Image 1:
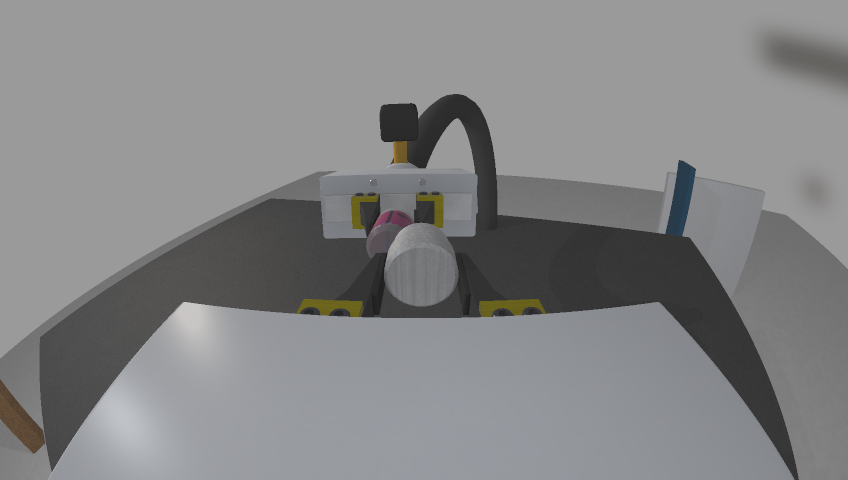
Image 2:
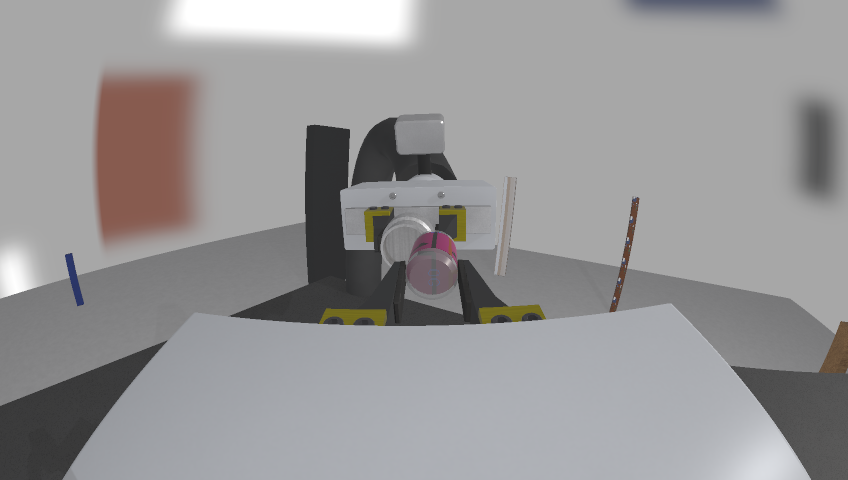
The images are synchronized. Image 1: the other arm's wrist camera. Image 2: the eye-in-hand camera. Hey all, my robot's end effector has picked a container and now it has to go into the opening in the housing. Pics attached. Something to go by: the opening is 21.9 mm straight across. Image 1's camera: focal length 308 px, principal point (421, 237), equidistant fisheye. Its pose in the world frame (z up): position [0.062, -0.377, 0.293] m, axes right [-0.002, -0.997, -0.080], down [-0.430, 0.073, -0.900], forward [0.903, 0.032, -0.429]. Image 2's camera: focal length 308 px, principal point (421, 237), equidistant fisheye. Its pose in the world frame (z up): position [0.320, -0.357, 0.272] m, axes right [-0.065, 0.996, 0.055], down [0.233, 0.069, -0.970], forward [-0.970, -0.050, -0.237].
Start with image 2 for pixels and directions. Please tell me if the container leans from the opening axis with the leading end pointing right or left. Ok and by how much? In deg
Right, 0.3°
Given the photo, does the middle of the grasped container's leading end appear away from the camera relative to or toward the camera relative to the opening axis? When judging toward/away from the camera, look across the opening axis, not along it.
Toward
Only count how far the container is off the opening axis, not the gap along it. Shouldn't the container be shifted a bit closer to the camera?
No
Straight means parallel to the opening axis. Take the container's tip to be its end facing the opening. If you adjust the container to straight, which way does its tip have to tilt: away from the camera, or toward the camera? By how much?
Away from the camera, 3.5 degrees
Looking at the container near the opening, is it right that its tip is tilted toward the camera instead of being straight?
Yes
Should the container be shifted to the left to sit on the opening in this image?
Yes
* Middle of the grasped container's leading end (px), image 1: (388, 248)
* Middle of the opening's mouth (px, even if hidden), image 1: (421, 249)
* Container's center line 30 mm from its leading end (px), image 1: (395, 226)
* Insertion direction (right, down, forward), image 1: [0.00, 0.41, -0.91]
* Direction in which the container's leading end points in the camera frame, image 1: [-0.02, 0.35, -0.94]
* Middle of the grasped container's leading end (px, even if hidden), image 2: (434, 249)
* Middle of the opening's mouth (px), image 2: (405, 248)
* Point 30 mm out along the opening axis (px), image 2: (396, 271)
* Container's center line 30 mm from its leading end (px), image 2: (431, 277)
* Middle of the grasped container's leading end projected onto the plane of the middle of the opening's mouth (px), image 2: (434, 249)
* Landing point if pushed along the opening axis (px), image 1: (388, 249)
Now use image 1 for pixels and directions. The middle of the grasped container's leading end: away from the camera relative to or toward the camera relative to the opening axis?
Away
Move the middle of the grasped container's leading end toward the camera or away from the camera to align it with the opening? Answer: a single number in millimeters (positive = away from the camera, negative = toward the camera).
-2
